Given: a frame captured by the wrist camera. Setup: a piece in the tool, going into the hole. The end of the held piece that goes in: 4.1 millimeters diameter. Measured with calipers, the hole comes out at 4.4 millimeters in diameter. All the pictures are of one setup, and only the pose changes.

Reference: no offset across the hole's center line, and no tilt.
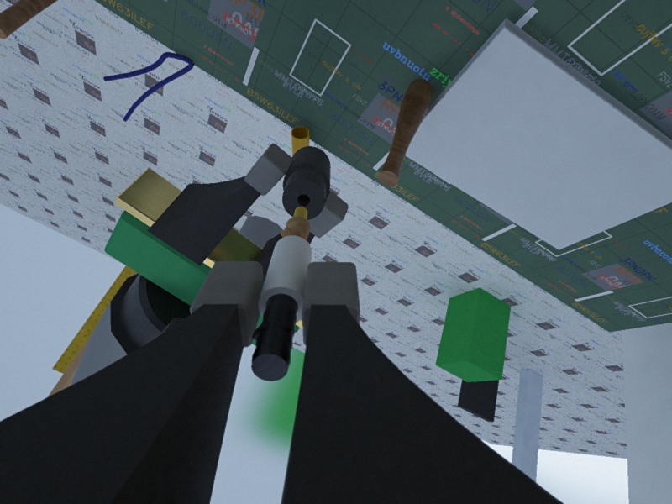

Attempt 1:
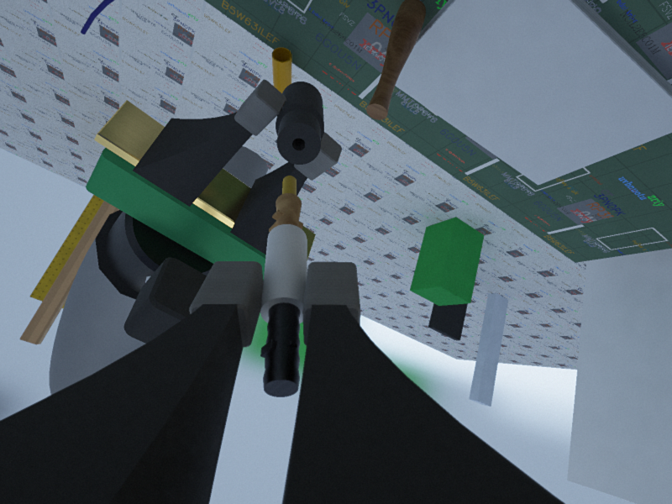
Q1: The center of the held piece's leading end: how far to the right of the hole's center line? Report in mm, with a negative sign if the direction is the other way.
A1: -1.9

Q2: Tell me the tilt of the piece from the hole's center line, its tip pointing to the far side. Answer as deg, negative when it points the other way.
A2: -3
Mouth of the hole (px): (298, 144)

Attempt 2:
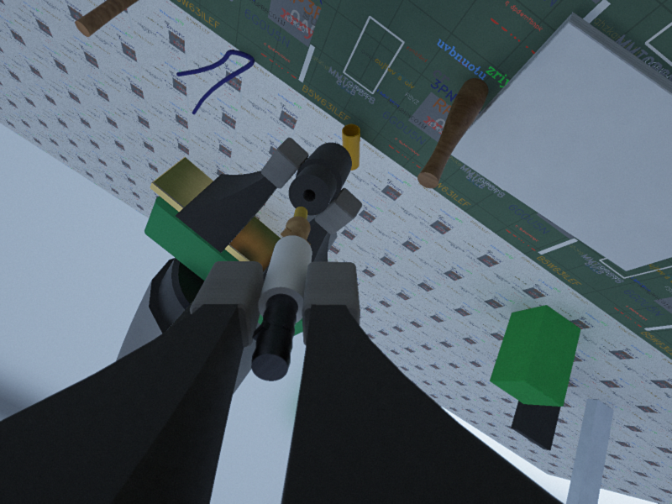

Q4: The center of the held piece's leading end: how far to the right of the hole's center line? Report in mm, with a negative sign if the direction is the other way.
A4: 0.1
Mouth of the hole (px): (309, 195)

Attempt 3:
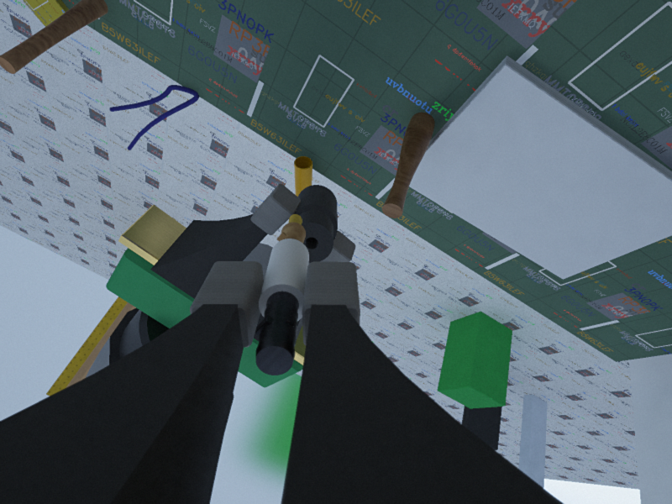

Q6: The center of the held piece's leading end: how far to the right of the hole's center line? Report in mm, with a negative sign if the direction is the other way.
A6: -6.5

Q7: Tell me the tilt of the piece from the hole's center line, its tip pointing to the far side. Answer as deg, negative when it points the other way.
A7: 1
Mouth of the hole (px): (311, 243)

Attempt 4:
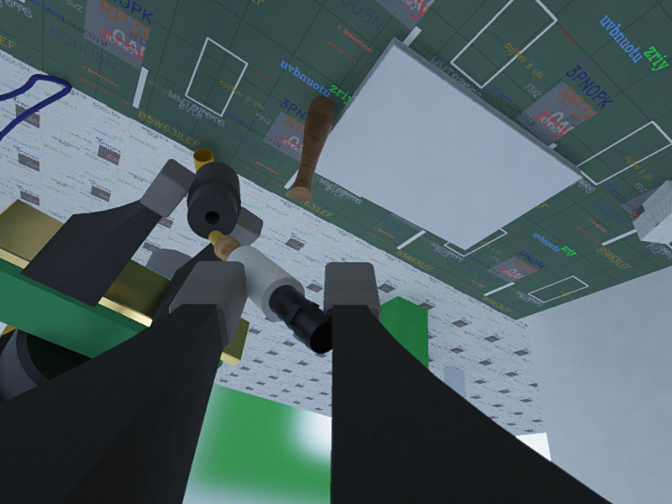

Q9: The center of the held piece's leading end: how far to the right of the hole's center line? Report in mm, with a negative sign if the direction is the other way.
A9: 1.5

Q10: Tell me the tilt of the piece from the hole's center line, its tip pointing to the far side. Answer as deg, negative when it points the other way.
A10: 9
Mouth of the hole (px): (212, 217)

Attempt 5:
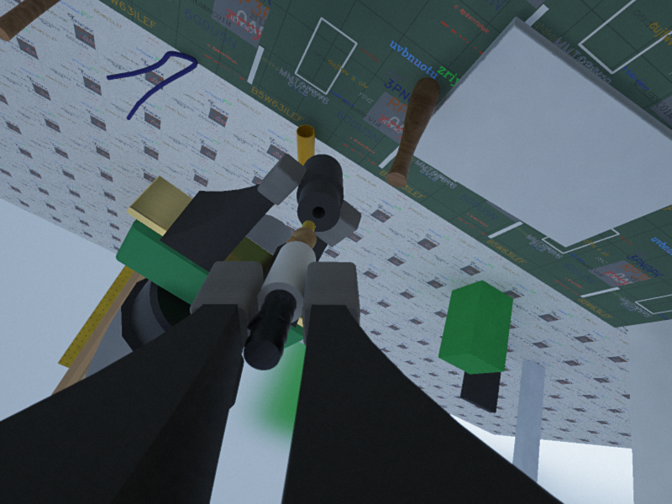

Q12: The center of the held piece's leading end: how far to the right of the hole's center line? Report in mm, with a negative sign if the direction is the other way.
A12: -2.7

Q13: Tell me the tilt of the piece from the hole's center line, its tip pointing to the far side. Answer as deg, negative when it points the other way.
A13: 7
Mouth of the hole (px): (318, 212)

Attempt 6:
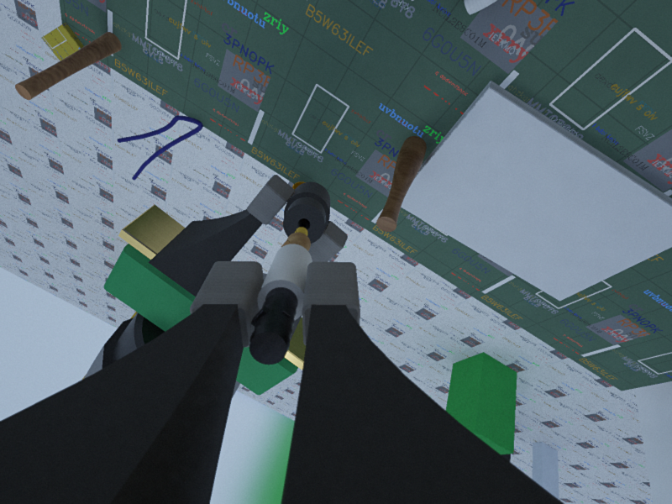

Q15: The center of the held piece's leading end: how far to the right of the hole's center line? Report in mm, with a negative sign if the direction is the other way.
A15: 0.0

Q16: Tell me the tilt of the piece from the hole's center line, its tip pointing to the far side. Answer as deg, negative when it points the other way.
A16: 0
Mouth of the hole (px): (304, 224)
